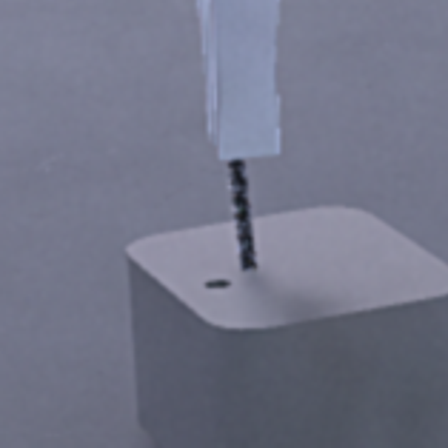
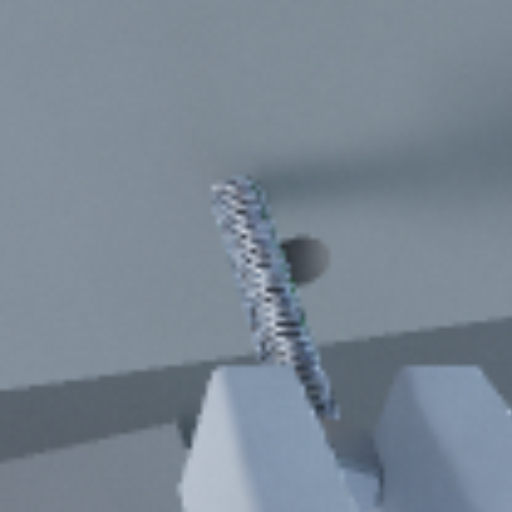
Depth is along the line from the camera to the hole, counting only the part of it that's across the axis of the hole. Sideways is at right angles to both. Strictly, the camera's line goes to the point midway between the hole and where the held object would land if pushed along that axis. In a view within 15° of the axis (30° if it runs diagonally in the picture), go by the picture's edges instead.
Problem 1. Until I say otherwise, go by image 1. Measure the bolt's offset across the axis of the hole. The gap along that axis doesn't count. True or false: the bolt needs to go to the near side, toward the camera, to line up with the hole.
True

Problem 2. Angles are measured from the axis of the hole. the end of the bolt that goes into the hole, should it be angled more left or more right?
left

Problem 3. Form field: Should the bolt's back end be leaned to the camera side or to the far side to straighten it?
The back end should be leaned 4° to the camera side.

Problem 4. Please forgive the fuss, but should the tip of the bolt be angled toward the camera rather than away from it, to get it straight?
No

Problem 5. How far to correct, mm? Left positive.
5.1 mm

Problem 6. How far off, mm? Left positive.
-5.1 mm

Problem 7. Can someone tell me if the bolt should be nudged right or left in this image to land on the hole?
It should be nudged left.
